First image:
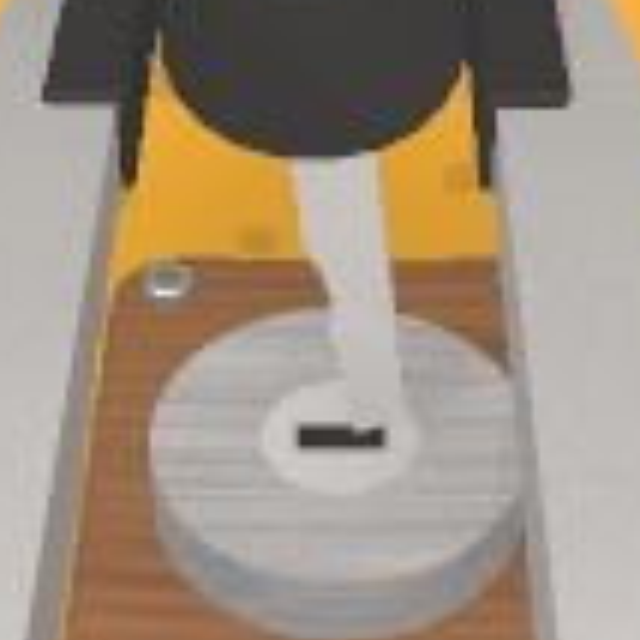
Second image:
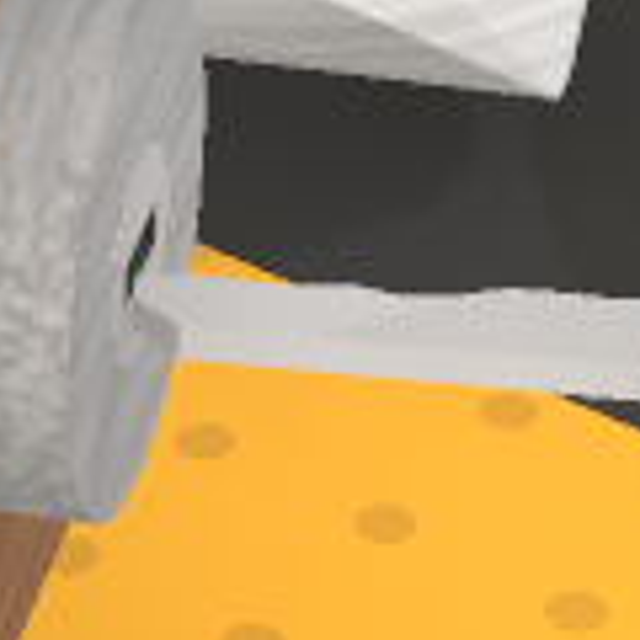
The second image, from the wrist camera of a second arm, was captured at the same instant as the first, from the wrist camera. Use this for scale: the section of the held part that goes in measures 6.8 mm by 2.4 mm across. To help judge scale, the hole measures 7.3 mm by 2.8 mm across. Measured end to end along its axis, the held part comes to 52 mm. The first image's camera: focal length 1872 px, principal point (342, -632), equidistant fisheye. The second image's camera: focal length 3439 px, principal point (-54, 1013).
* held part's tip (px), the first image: (366, 420)
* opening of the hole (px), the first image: (340, 436)
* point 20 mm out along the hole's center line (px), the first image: (340, 265)
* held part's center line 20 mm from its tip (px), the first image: (342, 247)
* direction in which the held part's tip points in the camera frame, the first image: [0.10, 0.96, 0.27]
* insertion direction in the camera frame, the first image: [0.00, 0.96, 0.28]
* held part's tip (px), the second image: (134, 301)
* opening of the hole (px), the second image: (139, 255)
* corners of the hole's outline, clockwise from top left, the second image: (155, 199), (155, 240), (123, 312), (123, 271)
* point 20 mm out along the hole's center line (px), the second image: (483, 302)
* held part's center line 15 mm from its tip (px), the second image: (395, 324)
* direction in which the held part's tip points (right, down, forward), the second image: [-0.98, -0.12, 0.16]
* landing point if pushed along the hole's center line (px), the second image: (130, 301)
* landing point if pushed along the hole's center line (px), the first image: (366, 422)
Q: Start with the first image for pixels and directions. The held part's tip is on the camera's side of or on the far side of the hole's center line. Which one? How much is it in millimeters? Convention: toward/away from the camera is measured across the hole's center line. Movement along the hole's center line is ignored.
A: 1.7 mm to the far side
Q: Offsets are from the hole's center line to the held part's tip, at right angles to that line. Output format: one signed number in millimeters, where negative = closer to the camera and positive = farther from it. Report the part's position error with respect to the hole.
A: 1.7
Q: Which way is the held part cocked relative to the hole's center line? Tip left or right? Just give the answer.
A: right
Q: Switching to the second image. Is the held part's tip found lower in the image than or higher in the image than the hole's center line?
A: lower
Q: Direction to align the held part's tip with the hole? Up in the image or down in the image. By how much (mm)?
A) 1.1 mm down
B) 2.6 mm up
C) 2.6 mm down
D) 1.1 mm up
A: B
